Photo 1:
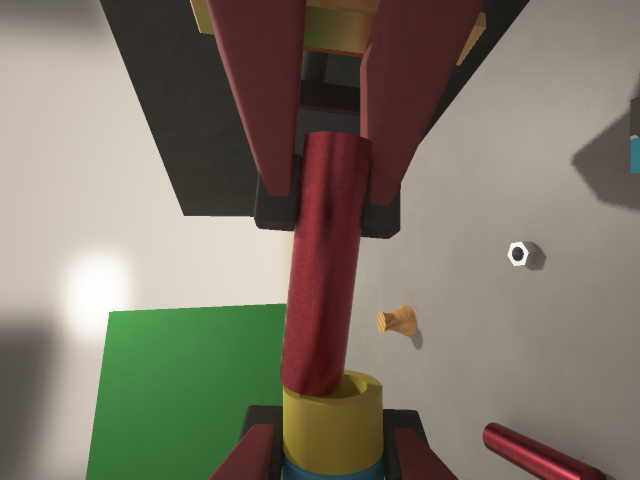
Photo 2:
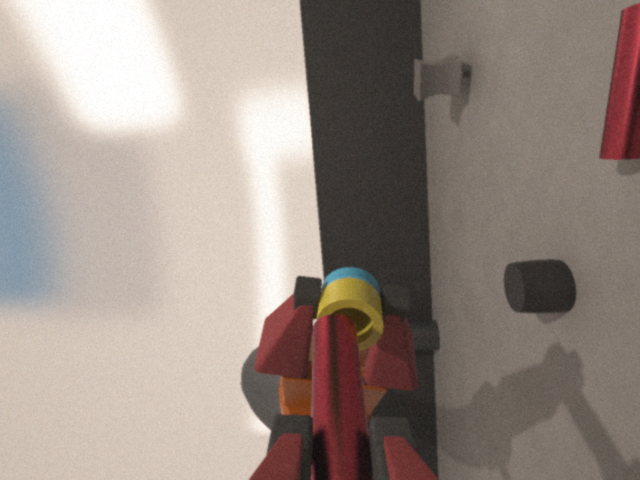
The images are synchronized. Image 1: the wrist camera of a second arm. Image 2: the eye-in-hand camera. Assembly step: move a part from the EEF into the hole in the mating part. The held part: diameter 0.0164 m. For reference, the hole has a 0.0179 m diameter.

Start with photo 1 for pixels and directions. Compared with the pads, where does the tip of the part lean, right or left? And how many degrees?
left, 2°
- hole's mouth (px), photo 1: (332, 384)
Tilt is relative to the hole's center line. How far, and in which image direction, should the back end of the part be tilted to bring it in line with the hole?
7° to the left
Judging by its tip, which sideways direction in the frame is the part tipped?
Left
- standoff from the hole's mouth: 0.17 cm
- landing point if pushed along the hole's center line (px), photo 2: (334, 325)
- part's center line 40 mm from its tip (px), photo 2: (340, 443)
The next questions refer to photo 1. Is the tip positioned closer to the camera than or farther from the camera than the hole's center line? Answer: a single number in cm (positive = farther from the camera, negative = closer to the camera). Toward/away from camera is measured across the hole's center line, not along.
-0.05
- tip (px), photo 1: (310, 378)
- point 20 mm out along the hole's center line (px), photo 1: (332, 306)
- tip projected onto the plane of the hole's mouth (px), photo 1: (311, 385)
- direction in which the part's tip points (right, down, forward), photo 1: [-0.11, 0.99, 0.08]
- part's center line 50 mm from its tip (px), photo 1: (333, 182)
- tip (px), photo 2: (334, 328)
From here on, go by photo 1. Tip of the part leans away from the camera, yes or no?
Yes
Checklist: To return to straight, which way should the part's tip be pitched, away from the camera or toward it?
The tip should be pitched 9° toward the camera.
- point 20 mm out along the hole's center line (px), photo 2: (348, 368)
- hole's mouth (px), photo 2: (349, 326)
